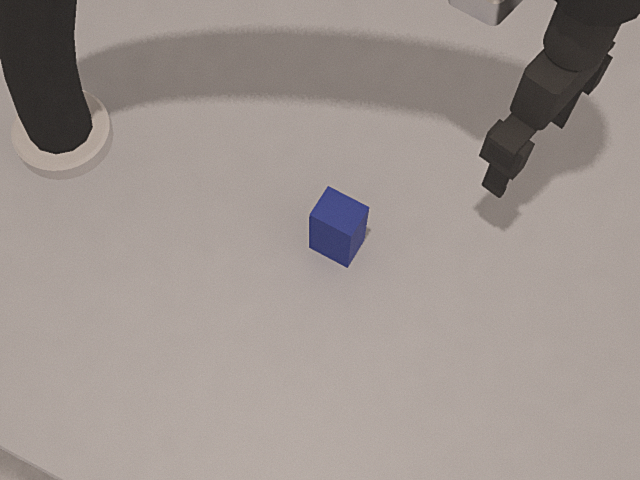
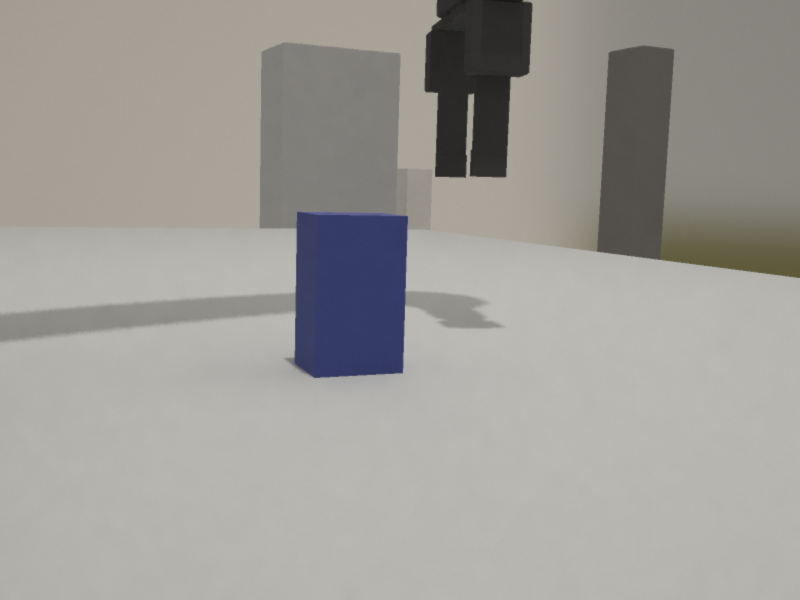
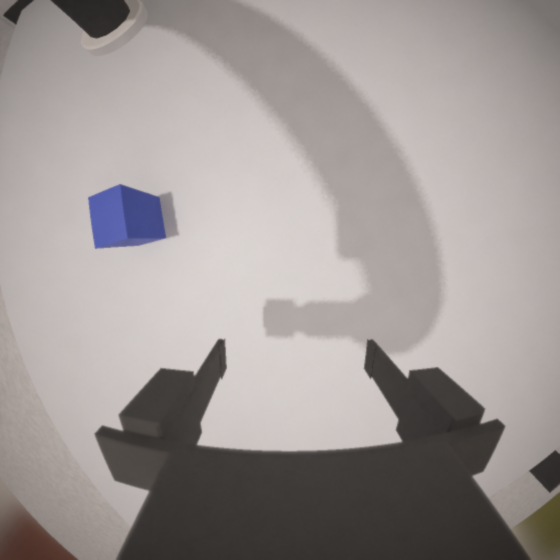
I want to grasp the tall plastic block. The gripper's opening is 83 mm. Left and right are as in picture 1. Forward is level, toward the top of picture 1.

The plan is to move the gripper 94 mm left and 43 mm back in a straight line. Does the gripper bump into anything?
No
